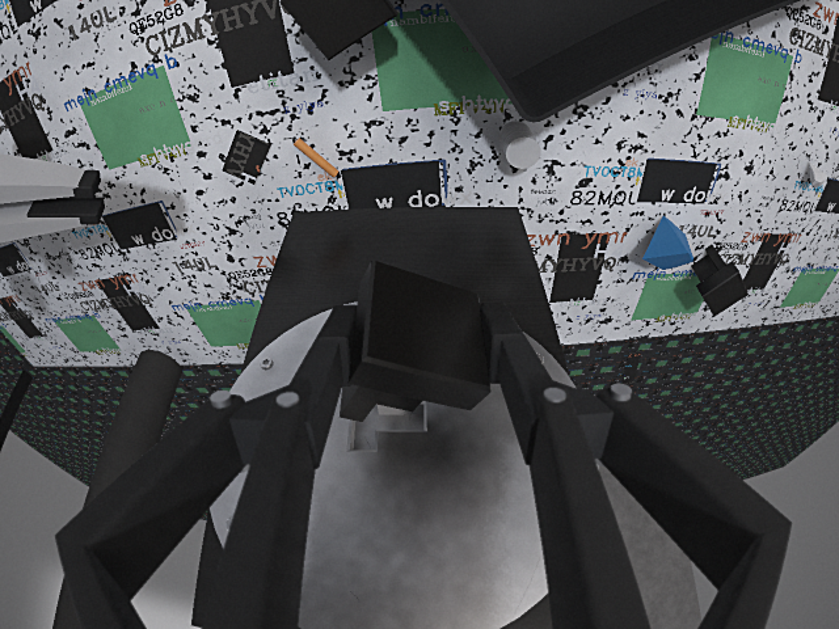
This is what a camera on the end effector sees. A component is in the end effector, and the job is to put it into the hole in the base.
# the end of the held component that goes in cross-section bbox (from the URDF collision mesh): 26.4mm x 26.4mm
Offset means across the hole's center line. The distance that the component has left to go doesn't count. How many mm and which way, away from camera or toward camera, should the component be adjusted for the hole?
1.8 mm toward the camera.
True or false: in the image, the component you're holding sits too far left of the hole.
True
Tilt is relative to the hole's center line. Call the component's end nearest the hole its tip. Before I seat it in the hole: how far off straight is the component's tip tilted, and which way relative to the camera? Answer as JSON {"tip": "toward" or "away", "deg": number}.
{"tip": "away", "deg": 5.6}
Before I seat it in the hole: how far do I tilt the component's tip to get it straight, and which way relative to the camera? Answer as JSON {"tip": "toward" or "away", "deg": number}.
{"tip": "toward", "deg": 5.6}
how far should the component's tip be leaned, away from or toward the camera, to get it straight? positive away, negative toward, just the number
-5.6°
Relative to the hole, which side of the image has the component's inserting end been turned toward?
Left
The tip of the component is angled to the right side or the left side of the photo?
It is angled to the left side.
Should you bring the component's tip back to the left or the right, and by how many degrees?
The right, 24.6°
